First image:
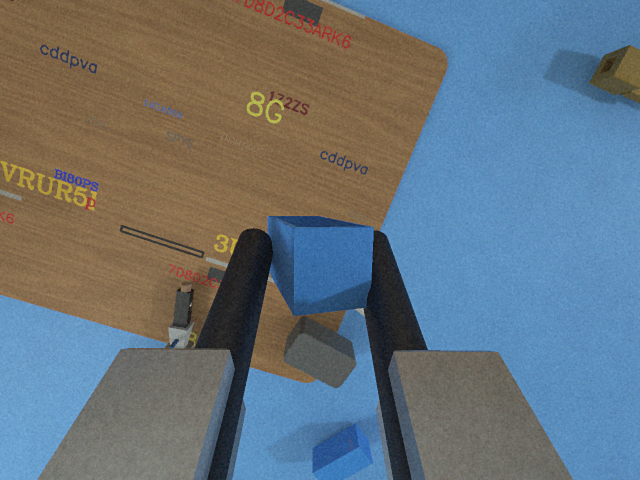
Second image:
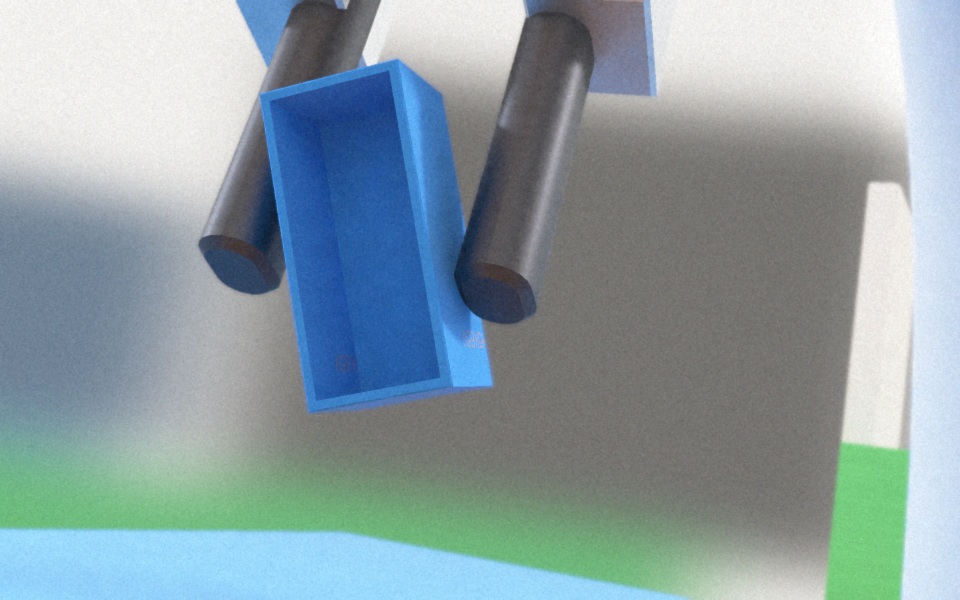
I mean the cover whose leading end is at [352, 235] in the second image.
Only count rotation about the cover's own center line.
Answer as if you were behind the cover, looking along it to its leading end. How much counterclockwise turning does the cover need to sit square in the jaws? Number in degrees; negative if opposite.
17.3
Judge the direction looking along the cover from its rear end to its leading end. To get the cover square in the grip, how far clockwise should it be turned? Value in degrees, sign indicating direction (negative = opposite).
-17.3
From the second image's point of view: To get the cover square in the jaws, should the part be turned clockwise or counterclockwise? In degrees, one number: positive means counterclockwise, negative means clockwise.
-17.3
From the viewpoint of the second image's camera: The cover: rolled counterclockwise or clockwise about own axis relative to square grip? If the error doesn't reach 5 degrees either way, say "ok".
counterclockwise
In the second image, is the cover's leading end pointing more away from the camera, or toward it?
toward
